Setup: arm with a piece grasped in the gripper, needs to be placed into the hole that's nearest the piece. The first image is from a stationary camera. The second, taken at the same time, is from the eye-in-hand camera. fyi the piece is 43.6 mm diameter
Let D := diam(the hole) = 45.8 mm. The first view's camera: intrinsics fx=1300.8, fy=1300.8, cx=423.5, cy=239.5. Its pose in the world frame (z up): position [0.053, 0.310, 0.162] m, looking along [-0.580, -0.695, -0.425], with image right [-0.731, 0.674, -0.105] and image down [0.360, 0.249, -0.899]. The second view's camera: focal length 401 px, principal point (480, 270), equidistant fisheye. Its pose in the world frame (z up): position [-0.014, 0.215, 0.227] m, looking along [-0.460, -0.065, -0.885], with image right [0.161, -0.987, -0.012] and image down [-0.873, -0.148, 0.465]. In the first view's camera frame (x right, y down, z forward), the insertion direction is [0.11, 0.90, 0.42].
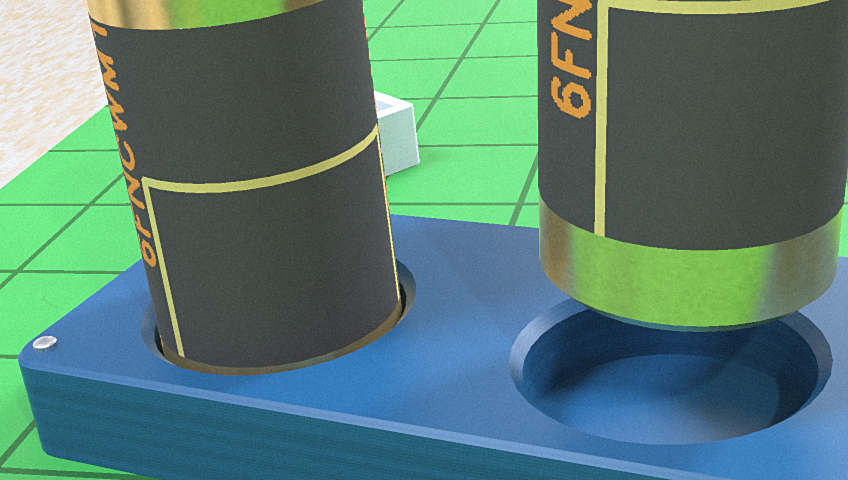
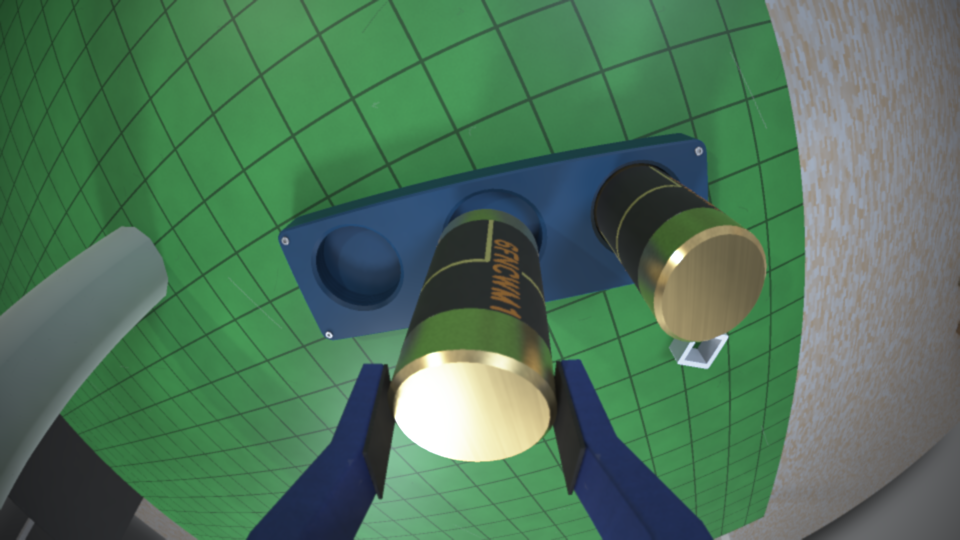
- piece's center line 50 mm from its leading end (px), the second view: (480, 325)
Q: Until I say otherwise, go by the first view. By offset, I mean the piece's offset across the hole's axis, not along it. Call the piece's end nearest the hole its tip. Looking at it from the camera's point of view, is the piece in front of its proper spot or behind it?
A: front
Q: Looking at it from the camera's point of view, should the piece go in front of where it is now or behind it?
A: behind
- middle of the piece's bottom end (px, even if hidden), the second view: (487, 254)
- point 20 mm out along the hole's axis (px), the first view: (663, 239)
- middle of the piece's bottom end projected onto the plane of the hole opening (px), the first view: (686, 359)
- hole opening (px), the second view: (494, 239)
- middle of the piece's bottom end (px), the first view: (684, 266)
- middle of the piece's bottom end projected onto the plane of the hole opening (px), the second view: (487, 239)
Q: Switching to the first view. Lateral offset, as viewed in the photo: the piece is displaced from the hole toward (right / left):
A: Right
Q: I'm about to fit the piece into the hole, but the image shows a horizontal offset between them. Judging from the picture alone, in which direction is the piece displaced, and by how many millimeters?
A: Right, 3 mm.
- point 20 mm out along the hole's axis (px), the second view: (495, 258)
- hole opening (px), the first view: (666, 353)
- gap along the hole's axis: 16 mm
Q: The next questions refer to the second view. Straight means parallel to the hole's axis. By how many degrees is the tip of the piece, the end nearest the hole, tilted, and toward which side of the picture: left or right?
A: 3° to the right
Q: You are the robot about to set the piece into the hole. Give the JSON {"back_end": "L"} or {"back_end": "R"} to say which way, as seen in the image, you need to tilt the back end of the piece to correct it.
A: {"back_end": "R"}
